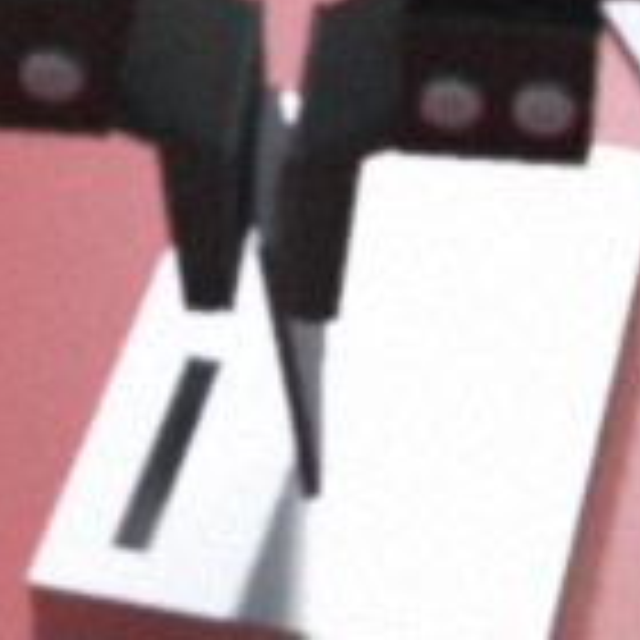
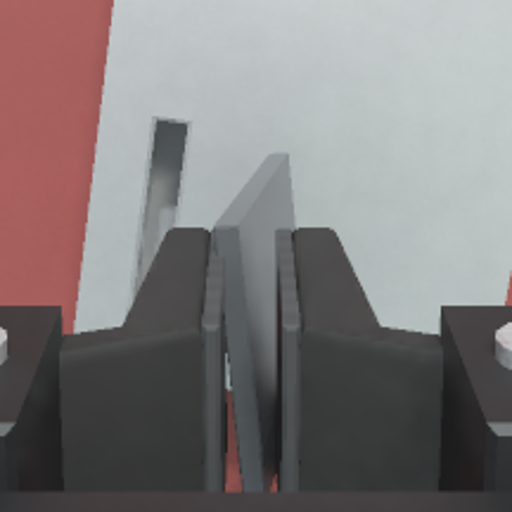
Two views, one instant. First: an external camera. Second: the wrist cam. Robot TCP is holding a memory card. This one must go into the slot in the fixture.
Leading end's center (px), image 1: (316, 412)
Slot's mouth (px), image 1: (168, 450)
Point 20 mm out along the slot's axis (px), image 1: (166, 308)
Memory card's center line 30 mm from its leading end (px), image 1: (270, 179)
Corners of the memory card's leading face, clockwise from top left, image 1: (308, 328), (329, 326), (325, 501), (303, 503)
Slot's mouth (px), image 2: (157, 229)
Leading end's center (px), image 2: (289, 260)
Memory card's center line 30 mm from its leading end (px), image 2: (244, 357)
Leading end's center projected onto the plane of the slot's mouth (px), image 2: (287, 238)
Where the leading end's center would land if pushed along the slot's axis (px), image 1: (315, 468)
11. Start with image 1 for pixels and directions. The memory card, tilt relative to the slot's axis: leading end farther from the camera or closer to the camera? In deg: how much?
Closer, 4°
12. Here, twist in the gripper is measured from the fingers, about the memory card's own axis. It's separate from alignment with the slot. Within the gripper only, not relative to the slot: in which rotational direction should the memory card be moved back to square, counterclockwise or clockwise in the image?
Clockwise
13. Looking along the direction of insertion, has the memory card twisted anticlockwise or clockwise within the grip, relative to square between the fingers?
anticlockwise
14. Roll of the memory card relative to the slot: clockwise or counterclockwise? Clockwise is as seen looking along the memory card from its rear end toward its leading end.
Counterclockwise
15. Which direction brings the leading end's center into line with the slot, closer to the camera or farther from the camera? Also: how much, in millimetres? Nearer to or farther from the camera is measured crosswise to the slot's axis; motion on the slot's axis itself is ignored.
Farther, 3.0 mm
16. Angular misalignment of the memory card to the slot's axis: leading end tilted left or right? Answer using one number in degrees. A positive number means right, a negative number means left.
+9
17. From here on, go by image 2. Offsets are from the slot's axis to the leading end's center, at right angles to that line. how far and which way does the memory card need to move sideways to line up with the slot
15.0 mm left
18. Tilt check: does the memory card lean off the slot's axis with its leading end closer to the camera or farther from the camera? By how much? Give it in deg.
Farther, 2°
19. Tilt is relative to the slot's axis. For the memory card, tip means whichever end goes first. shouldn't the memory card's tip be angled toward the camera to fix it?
yes
